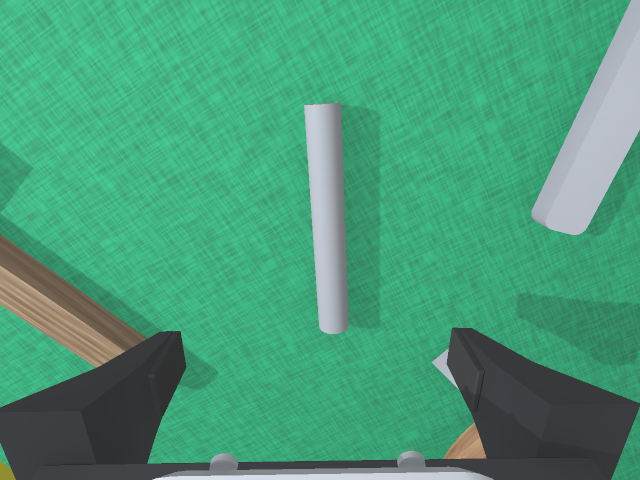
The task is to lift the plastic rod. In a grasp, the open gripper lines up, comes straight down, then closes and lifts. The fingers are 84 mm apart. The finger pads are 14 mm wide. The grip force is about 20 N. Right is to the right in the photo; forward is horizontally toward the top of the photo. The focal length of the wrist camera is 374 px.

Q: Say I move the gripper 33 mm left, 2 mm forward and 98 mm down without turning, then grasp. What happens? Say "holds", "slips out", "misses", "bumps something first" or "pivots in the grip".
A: bumps something first

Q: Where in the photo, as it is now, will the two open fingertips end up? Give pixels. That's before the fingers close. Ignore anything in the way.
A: [181, 236] and [332, 234]

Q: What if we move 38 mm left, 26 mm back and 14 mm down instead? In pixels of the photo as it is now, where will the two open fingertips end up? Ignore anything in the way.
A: [102, 382] and [326, 379]

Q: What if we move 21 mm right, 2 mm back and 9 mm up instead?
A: [245, 374] and [527, 371]
